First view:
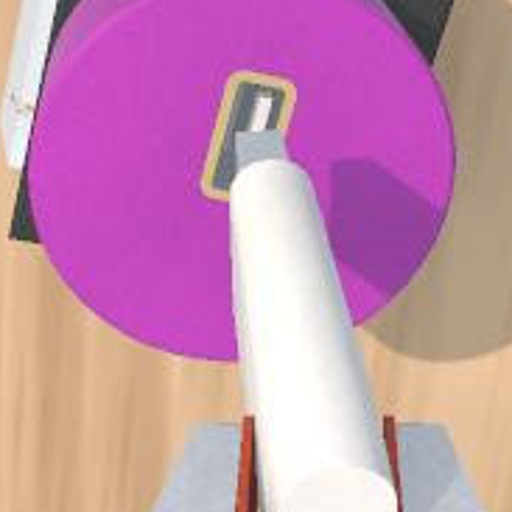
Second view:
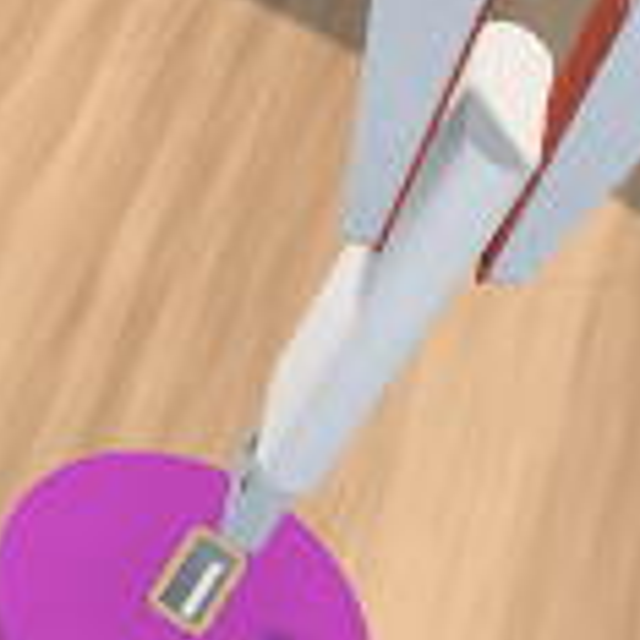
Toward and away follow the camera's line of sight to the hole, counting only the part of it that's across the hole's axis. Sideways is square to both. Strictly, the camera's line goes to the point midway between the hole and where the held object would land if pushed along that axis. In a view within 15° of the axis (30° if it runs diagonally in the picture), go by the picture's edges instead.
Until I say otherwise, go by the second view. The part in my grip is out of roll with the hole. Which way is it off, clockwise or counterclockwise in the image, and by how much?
Counterclockwise, by 16°.
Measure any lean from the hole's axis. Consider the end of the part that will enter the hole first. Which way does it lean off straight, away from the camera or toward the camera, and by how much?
Away from the camera, 3°
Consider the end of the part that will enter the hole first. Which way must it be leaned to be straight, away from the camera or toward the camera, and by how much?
Toward the camera, 3°
